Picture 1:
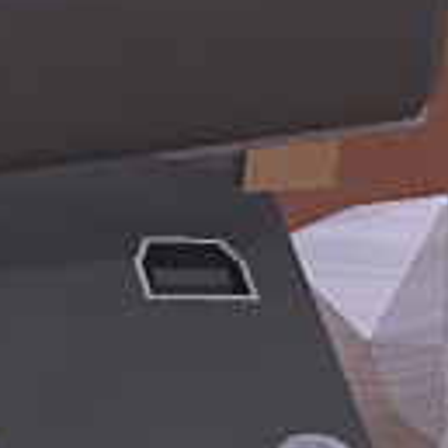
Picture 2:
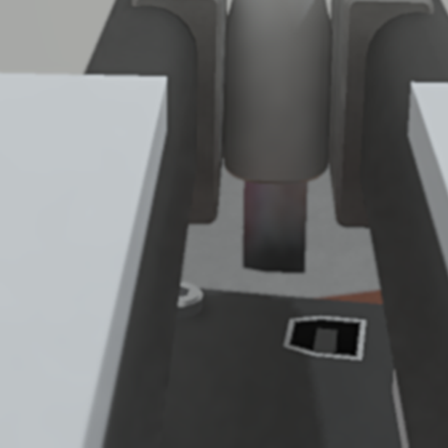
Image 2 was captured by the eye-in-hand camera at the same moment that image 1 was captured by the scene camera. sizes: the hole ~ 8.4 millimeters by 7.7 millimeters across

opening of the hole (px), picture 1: (192, 268)
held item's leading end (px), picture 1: (270, 168)
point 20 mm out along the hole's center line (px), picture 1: (228, 63)
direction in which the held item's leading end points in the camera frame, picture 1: [-0.05, 0.86, 0.51]
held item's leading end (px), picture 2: (273, 259)
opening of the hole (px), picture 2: (325, 336)
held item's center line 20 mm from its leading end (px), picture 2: (277, 96)
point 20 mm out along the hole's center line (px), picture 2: (333, 167)
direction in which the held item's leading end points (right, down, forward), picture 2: [-0.02, 0.98, 0.19]
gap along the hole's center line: 5.4 mm
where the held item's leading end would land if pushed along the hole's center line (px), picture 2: (271, 302)
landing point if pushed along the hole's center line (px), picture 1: (261, 222)
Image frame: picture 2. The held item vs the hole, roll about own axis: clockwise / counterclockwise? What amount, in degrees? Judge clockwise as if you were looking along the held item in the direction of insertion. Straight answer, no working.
counterclockwise, 8°
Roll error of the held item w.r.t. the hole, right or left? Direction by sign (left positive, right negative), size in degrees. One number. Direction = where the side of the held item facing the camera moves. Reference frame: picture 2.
-8
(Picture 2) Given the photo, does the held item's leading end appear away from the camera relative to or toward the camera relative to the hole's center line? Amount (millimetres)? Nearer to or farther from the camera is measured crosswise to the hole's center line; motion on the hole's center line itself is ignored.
away, 7.9 mm
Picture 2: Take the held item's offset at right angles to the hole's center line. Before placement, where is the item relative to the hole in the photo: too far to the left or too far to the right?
It's too far to the left.
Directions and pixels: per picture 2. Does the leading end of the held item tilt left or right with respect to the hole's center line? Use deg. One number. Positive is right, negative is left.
1
